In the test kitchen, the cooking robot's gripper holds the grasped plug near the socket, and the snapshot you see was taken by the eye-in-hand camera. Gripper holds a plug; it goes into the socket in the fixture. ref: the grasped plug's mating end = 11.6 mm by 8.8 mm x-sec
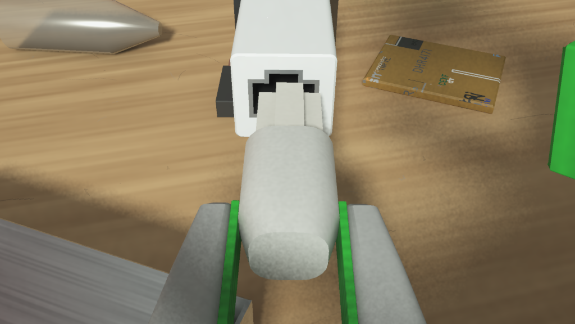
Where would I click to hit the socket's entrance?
[283, 99]

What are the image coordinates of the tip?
[289, 106]

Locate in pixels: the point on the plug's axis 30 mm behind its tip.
[288, 219]

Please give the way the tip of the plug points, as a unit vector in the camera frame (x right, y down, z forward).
[0.01, -0.65, 0.76]

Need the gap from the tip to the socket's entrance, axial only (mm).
5 mm

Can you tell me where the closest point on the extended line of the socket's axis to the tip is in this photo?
[283, 112]

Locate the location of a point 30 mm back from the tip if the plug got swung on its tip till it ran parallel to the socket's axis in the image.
[288, 218]

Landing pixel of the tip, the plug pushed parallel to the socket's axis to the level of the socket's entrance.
[289, 92]

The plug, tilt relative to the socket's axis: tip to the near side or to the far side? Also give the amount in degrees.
Near side, 0.5°

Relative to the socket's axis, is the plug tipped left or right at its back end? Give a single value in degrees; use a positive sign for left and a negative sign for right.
-0.2

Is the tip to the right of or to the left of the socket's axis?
Right

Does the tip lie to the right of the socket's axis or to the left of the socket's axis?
Right

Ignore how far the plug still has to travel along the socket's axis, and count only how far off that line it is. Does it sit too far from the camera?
No.

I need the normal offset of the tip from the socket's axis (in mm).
2 mm
